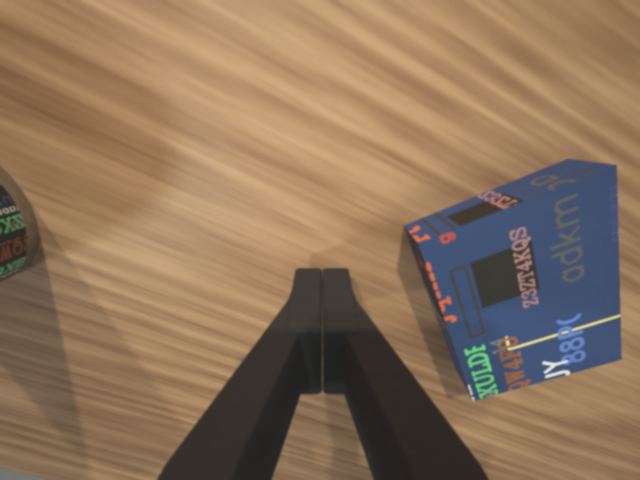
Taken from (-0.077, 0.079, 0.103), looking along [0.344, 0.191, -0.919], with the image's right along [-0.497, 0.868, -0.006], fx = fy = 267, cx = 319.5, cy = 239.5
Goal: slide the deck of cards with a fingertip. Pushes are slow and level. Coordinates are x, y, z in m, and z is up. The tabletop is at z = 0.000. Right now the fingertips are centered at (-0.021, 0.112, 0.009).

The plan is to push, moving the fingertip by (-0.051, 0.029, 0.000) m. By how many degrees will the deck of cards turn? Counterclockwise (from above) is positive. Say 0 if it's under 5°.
-25
